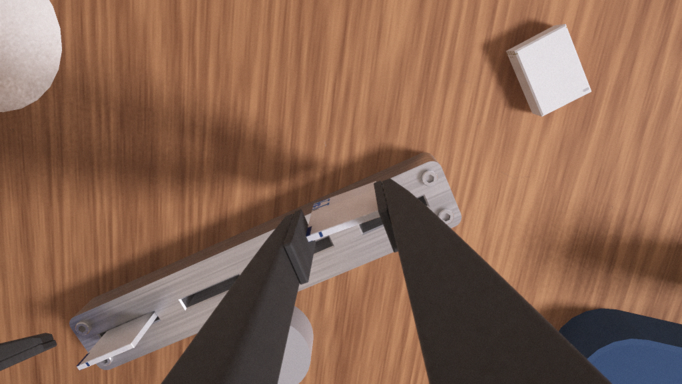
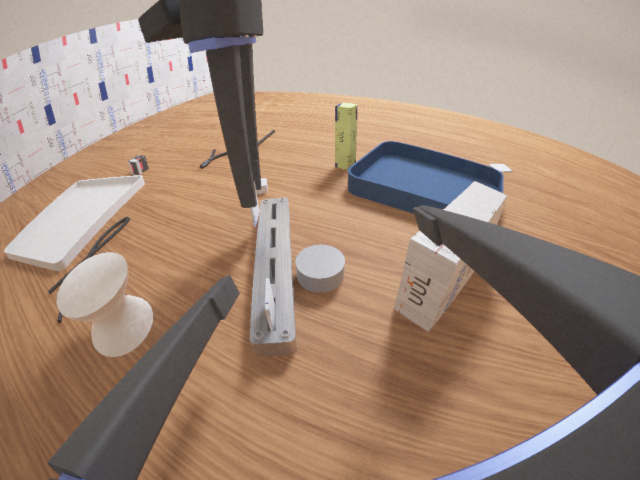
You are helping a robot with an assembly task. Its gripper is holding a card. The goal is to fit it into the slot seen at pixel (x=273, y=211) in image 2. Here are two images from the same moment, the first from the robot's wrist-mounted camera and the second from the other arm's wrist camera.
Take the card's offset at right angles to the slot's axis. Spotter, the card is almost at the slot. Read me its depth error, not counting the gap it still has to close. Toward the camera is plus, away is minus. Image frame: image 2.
+10 mm

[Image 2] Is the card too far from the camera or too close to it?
Too close to the camera, by 10 mm.

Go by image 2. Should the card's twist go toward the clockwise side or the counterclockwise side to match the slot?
counterclockwise

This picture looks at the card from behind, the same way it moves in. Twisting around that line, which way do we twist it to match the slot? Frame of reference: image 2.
Counterclockwise.
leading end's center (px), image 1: (345, 194)
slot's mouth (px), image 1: (392, 215)
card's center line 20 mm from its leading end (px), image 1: (344, 213)
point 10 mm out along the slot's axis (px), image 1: (395, 224)
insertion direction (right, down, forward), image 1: [0.02, -0.28, 0.96]
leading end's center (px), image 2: (256, 218)
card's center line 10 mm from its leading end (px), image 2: (254, 208)
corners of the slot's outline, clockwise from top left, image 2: (271, 203), (276, 203), (275, 218), (271, 219)
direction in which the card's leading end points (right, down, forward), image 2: [0.02, 0.78, 0.63]
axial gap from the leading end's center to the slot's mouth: 0.2 cm
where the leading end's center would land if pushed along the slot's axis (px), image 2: (256, 220)
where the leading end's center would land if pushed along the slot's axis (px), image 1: (345, 193)

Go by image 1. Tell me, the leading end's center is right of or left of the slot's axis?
left

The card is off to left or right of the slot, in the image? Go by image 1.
Left

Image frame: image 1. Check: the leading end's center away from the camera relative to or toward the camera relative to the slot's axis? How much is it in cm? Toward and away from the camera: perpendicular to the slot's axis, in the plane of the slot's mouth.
1.0 cm toward

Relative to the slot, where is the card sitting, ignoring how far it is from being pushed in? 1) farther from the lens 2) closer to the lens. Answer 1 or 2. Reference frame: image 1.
2
